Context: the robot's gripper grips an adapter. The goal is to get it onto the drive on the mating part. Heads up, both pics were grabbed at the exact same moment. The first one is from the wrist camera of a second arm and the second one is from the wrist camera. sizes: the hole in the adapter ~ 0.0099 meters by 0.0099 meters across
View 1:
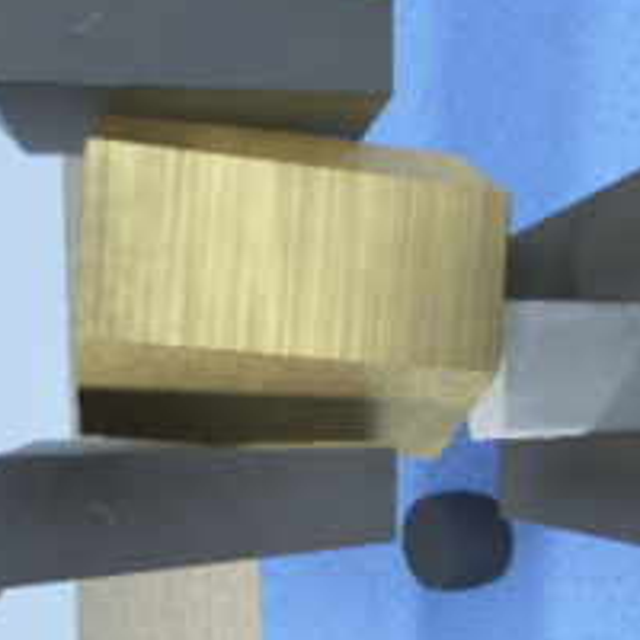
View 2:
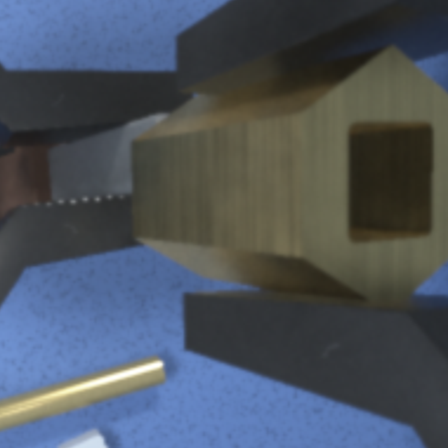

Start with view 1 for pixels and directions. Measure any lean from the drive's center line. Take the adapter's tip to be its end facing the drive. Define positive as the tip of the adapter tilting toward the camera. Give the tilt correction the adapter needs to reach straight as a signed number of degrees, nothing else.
7
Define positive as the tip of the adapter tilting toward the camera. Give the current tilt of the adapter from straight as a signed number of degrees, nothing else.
-7
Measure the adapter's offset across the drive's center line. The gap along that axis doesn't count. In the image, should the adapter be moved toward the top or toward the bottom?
Bottom
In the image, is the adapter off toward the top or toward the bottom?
Top
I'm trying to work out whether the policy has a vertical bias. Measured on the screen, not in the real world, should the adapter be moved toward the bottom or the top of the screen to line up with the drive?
Bottom
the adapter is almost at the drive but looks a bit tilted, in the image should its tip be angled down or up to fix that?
its tip should be angled up.
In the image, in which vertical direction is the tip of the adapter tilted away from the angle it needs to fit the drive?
Down
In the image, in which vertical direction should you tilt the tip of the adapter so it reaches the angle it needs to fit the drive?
Up
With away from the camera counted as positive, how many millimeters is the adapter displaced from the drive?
-0.6 mm
